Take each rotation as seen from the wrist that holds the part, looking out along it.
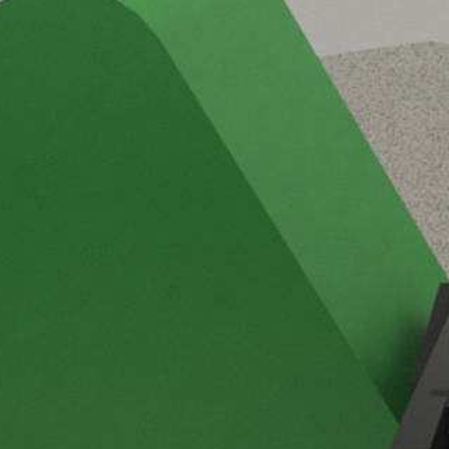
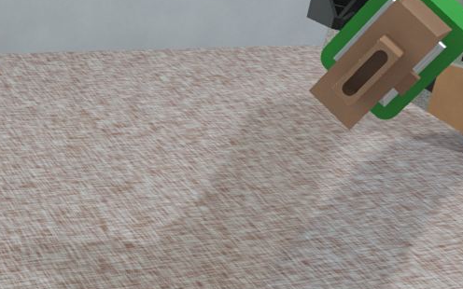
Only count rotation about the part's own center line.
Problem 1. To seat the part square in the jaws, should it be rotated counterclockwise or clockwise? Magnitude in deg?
Clockwise, 29°

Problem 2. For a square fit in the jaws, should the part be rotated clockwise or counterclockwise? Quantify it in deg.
Clockwise, 29°
